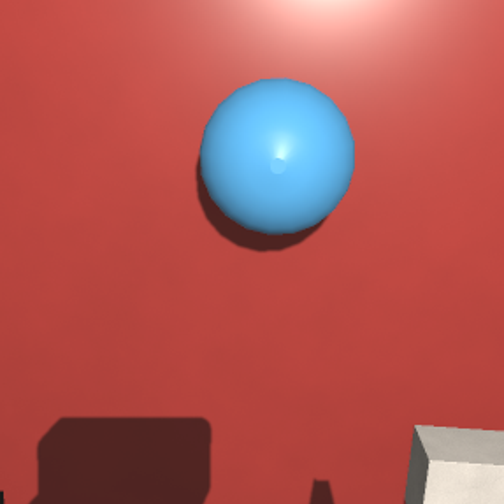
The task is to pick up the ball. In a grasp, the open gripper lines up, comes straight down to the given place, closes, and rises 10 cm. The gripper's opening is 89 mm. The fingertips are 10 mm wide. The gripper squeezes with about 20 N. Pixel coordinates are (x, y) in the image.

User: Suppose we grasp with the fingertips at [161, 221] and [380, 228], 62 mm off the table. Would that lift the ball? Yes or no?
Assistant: No
